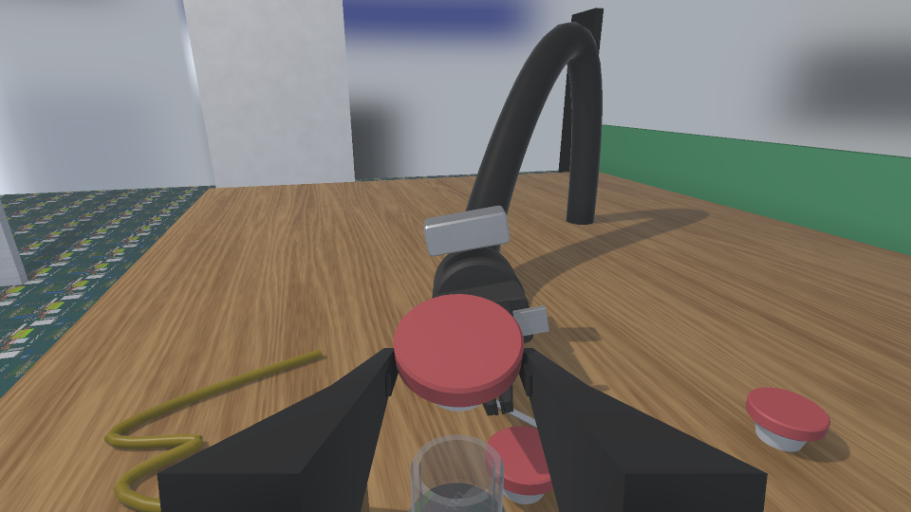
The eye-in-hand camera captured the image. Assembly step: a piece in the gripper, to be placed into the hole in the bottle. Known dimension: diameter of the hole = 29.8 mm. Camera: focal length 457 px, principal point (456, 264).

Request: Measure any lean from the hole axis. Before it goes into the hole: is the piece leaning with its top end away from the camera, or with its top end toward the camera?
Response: toward
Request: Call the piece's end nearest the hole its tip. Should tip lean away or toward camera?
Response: toward
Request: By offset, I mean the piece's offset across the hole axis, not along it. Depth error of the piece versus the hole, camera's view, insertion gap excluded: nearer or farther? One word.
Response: nearer
